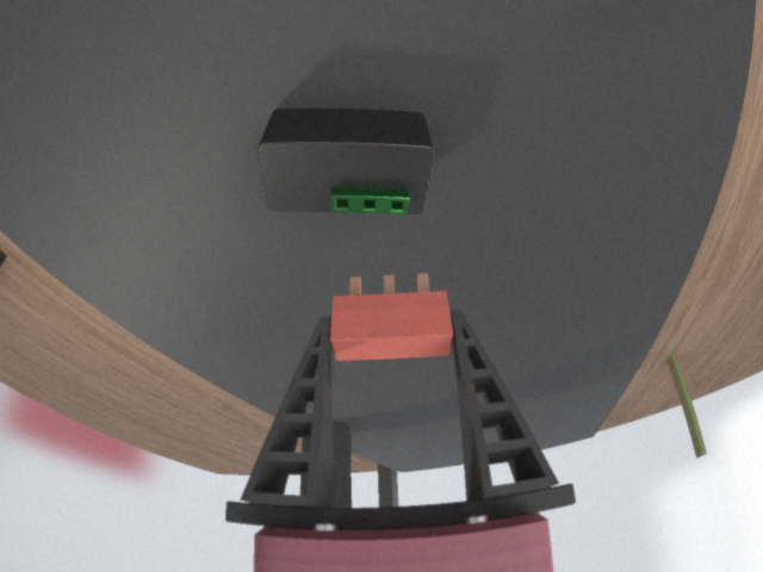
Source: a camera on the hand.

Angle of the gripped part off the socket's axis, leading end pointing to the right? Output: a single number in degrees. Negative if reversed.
0.6
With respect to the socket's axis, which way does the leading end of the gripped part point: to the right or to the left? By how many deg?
Right, 0.6°
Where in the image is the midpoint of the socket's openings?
[369, 205]
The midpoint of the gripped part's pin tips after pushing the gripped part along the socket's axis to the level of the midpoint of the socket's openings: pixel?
[384, 204]
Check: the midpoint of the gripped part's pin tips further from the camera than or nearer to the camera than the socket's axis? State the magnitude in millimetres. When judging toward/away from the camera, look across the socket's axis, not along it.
Nearer, 0.3 mm
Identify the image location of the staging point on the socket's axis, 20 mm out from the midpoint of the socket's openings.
[370, 238]
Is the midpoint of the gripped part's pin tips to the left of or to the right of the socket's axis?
Right
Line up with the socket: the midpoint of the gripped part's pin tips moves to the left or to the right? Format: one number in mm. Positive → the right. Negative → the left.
-6.5
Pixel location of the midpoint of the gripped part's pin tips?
[389, 278]
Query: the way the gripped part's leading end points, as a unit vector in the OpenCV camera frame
[-0.02, -0.77, 0.64]
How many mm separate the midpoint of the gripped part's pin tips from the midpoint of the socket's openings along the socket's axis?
40.4 mm
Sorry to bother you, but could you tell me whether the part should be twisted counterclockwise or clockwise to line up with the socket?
Clockwise
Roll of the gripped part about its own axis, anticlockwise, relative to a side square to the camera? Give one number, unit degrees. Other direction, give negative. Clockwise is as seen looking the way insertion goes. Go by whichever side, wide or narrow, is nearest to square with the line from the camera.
0.3
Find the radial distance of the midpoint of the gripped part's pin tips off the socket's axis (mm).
6.5 mm
